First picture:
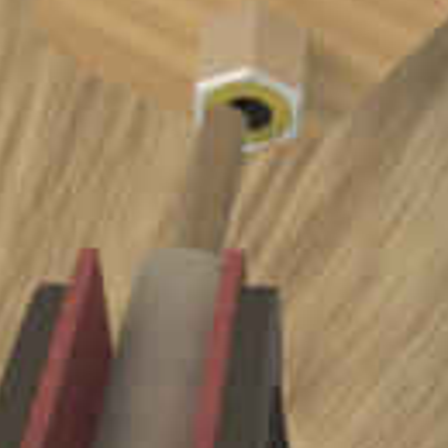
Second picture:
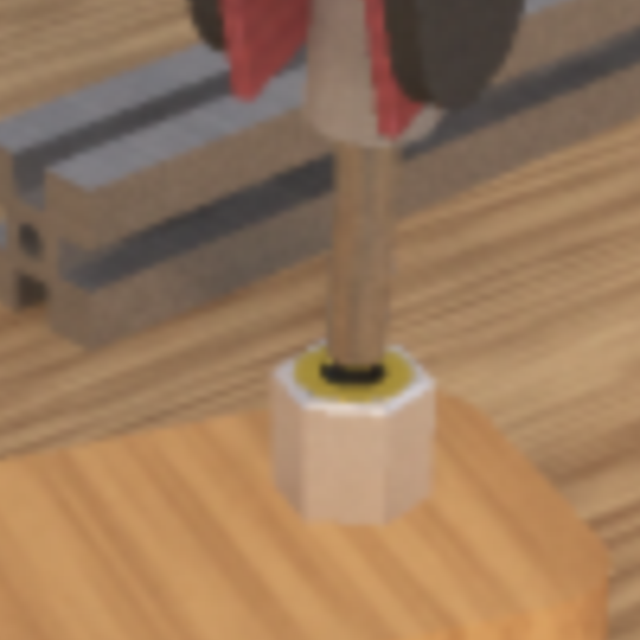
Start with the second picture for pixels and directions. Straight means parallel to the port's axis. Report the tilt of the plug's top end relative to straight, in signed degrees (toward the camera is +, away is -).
+3.1°
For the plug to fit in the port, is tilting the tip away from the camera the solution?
No
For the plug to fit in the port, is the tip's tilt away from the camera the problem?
Yes
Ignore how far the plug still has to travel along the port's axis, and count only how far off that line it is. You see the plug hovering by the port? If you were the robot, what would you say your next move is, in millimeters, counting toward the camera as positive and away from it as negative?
-2.8 mm
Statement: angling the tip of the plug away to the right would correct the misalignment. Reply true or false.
true
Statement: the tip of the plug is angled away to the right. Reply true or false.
false
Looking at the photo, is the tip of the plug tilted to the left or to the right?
To the left.
